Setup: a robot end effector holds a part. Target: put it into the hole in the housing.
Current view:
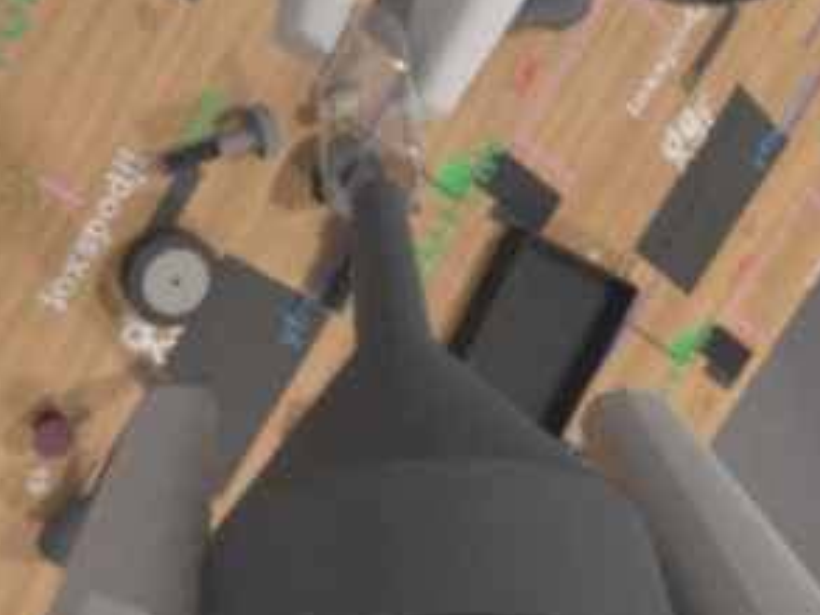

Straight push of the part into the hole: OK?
Yes. It's lined up and straight, so guide it straight in.
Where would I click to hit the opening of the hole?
[375, 185]
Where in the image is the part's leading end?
[377, 200]
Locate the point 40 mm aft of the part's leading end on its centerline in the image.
[414, 523]
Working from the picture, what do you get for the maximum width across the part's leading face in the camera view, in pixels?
56 px
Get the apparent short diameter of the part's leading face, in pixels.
40 px
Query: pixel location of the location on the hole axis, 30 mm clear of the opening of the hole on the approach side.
[399, 398]
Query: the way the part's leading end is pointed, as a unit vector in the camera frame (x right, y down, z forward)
[0.01, -0.77, 0.64]
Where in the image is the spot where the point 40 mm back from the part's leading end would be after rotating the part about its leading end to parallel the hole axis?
[414, 523]
